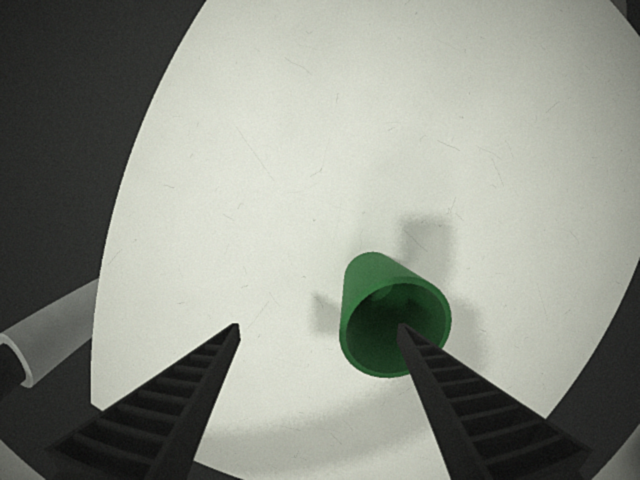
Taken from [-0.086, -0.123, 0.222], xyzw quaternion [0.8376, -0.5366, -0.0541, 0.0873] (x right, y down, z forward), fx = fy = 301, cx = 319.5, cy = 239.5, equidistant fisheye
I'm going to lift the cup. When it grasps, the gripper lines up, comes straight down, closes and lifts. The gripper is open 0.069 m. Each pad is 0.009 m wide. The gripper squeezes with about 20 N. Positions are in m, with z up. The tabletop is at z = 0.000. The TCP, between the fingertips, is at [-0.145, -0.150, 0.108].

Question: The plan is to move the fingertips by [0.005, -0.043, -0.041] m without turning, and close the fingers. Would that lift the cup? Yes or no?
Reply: Yes

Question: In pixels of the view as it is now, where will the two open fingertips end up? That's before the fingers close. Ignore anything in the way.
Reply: [330, 318] and [444, 313]
